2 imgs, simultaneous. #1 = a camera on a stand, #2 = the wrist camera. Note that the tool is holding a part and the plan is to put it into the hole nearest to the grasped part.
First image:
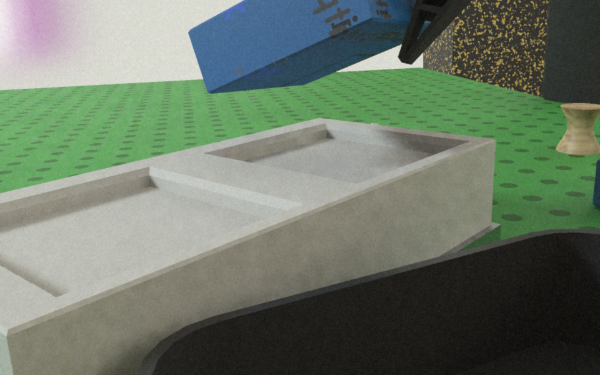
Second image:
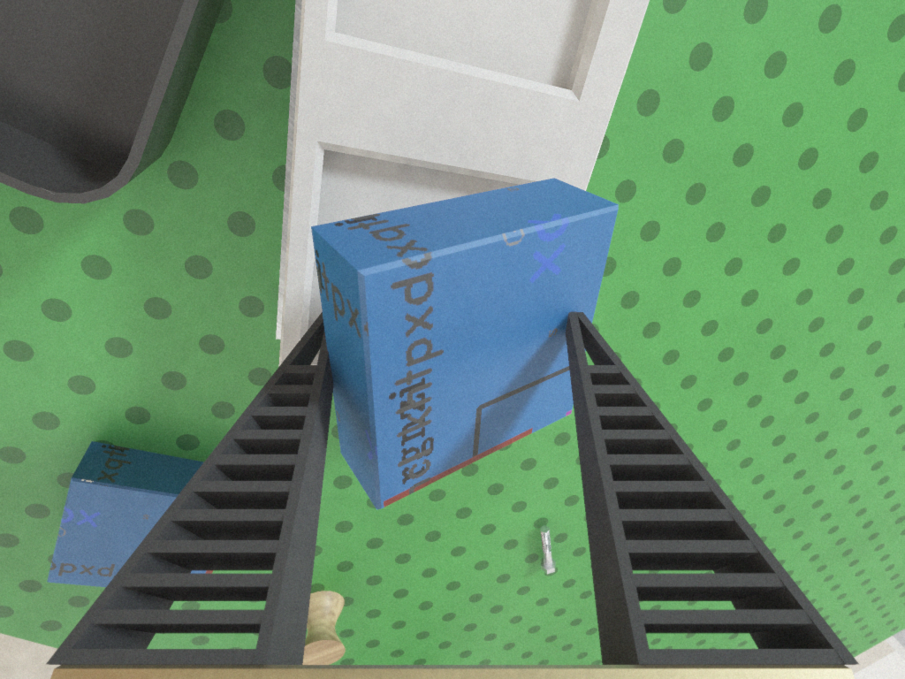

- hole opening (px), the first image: [338, 147]
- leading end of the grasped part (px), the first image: [331, 59]
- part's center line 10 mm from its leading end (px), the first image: [321, 29]
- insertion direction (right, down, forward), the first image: [0.03, 0.96, 0.28]
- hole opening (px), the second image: [421, 277]
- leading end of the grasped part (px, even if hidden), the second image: [443, 317]
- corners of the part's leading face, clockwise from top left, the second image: [314, 228], [549, 180], [521, 371], [342, 447]
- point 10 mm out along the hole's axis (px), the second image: [427, 292]
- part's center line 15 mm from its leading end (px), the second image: [480, 350]
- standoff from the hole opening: 29 mm
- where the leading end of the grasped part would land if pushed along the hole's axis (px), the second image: [422, 269]
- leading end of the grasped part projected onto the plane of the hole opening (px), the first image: [333, 148]

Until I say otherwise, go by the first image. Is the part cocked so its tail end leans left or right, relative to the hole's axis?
left

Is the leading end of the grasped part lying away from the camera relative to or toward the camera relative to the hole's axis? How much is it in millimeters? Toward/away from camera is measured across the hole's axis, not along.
2 mm toward

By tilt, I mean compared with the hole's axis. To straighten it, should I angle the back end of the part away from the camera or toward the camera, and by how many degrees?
Toward the camera, 14 degrees

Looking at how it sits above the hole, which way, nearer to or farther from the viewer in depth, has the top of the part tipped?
Away from the viewer

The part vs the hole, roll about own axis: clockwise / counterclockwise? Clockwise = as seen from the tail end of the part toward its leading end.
counterclockwise

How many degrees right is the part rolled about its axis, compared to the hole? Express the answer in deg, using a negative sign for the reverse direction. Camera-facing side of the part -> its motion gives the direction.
12

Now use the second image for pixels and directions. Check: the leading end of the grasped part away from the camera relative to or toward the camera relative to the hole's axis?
toward
